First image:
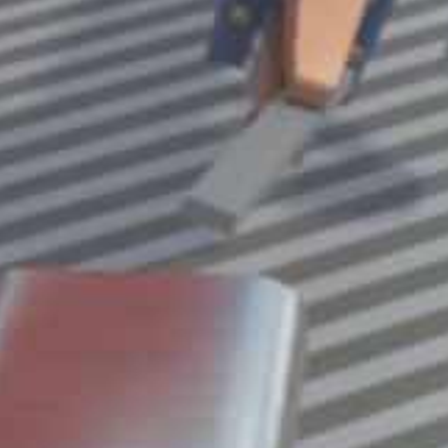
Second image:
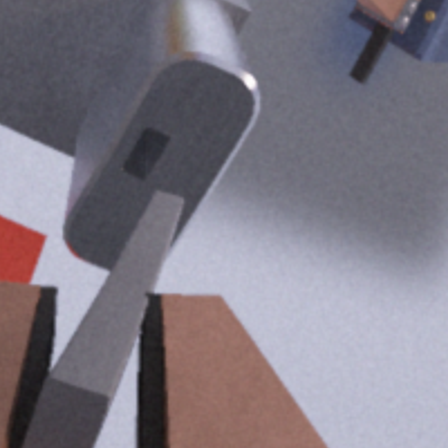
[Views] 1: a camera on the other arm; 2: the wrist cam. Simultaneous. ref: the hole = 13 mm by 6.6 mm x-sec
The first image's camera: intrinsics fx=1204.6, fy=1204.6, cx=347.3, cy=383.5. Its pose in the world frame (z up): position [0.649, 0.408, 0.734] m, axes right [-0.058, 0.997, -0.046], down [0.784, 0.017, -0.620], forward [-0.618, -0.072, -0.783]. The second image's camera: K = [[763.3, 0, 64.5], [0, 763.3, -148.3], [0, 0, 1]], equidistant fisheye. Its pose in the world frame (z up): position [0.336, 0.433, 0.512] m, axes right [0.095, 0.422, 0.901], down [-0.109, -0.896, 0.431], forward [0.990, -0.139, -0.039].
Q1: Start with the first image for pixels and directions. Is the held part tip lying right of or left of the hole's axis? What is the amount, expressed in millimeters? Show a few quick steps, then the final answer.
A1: Tip at [208, 216], hole at [173, 333]
Gap along the axis ≈ 32.1 mm
Pushed straight in, it lands at [184, 328]
Its miss has a component of 9.5 px right
Scale that way ≈ 5.03 px/mm
Offset = 9.5 / 5.03 = 1.9 mm
=> 1.9 mm right
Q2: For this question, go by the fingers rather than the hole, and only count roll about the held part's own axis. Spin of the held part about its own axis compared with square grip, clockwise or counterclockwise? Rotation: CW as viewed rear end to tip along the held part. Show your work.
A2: Across its tip, its midline runs from [182, 206] to [234, 226]
Square in the fingers, that would run from [183, 202] to [233, 230]
So it's rolled about 11° clockwise
=> clockwise
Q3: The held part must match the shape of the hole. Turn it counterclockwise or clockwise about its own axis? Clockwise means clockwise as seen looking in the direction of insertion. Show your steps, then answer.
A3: Across its tip, its midline runs from [182, 206] to [234, 226]
Matched to the hole, that would run from [182, 211] to [234, 220]
So it's rolled about 13° counterclockwise
=> clockwise
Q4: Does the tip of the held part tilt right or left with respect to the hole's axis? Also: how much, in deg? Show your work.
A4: Tip at [208, 216]
50 mm back along its center line: [288, 123]
If it were straight, that would be at [239, 72]
The difference has a component of 59.5 px right
At about 4.11 px/mm, that's 59.5 / 4.11 = 14.5 mm
Its rear end leans asin(14.5 / 50) = 17° that way, so its tip points left
=> 17° left
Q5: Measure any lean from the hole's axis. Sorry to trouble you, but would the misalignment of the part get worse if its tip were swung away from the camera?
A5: No
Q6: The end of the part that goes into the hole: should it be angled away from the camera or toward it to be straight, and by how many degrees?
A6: Away from the camera, 11°
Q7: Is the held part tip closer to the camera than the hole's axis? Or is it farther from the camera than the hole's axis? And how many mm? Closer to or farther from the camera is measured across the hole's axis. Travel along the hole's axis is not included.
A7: 2.3 mm closer
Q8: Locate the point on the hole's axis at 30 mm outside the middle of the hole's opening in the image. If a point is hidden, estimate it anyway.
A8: [196, 228]
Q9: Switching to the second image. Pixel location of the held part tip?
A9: [161, 223]
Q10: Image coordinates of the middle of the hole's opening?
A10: [145, 154]
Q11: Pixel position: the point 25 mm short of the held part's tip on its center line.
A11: [145, 260]
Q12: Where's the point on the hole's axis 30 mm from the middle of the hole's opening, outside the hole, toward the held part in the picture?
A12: [147, 223]
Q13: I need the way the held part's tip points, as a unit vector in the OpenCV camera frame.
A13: [0.22, 0.23, 0.95]
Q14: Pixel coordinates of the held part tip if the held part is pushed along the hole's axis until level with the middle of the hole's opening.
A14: [157, 148]
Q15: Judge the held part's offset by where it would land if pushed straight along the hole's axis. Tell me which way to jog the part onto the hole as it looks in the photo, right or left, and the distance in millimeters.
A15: Left, 2.7 millimeters
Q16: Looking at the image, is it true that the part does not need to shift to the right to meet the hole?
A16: Yes
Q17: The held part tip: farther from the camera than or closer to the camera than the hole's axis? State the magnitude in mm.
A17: 1.3 mm closer
